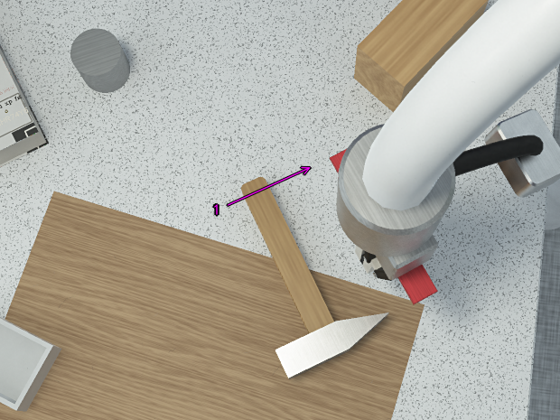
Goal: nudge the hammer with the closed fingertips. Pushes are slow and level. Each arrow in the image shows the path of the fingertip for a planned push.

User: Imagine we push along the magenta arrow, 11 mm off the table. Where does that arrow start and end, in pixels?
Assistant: From (227, 205) to (309, 167)

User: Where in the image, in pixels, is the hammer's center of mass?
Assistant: (321, 336)

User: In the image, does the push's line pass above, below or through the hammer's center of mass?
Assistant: Above it

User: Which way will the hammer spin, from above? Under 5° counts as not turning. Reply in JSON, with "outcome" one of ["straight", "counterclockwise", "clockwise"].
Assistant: {"outcome": "clockwise"}
